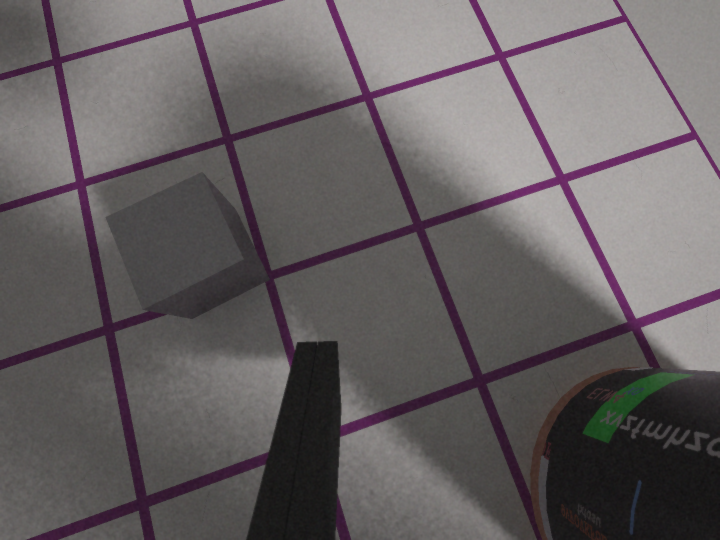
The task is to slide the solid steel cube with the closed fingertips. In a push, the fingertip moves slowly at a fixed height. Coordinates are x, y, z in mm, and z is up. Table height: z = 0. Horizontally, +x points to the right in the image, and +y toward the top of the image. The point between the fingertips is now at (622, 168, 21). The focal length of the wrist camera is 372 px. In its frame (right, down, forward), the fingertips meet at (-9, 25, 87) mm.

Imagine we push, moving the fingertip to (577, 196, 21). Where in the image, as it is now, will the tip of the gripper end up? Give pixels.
(143, 261)

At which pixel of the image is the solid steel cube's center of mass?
(196, 251)

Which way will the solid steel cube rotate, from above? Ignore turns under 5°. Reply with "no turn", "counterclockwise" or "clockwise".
clockwise
